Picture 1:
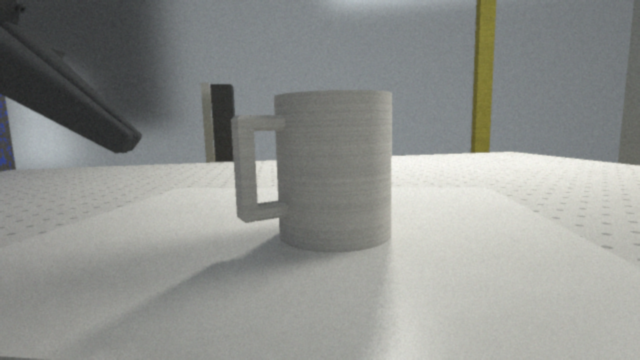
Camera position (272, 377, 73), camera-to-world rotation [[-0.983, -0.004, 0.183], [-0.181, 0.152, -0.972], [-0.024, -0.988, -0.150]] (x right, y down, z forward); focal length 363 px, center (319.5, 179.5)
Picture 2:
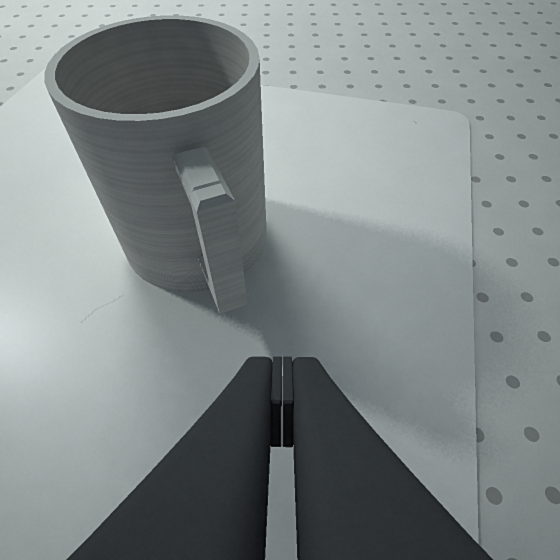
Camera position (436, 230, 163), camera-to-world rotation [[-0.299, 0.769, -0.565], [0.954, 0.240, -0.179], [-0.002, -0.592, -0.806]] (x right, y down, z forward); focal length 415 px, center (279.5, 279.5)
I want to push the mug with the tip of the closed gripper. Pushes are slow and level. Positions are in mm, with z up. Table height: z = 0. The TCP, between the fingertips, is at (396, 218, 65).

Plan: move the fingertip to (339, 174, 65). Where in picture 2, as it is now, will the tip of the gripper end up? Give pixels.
(211, 193)

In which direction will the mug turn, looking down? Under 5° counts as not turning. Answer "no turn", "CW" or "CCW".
no turn
